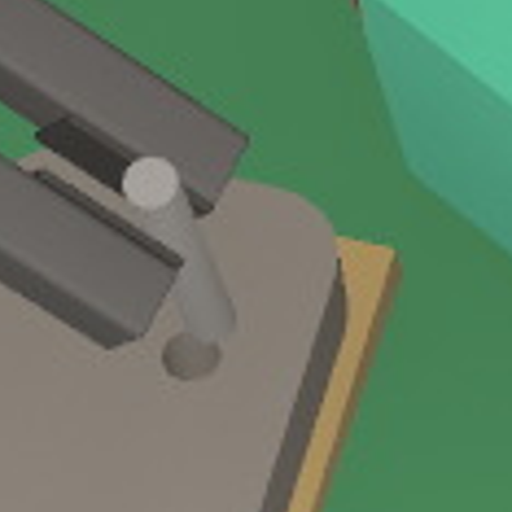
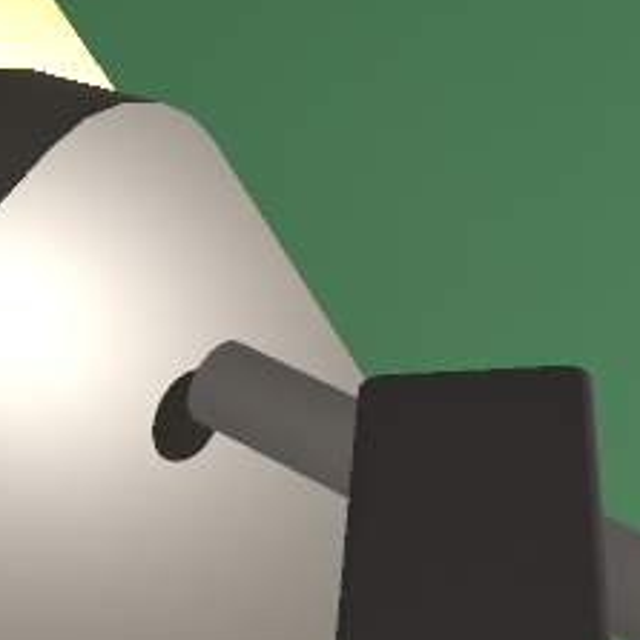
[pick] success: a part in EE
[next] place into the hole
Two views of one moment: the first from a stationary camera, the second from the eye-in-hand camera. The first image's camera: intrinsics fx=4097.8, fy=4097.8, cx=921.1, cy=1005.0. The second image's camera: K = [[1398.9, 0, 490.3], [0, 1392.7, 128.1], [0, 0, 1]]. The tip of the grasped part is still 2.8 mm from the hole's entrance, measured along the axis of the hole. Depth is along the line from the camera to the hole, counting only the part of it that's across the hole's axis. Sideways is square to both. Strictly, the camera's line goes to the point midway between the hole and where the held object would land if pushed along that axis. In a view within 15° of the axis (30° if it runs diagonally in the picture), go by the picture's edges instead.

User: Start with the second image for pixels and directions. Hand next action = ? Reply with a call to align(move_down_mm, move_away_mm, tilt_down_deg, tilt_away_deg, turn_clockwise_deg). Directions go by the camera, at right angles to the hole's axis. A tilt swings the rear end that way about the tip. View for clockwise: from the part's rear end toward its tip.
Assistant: align(2.3, 2.1, -3, -6, 0)
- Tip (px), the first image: (211, 320)
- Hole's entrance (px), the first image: (191, 355)
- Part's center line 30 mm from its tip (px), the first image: (152, 188)
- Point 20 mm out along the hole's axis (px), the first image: (164, 249)
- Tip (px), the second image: (218, 381)
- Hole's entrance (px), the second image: (189, 415)
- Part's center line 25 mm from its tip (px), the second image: (613, 576)
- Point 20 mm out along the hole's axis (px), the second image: (471, 536)
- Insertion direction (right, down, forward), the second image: [-0.82, -0.19, 0.54]
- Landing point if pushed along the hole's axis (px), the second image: (184, 367)
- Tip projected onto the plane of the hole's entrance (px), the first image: (215, 334)
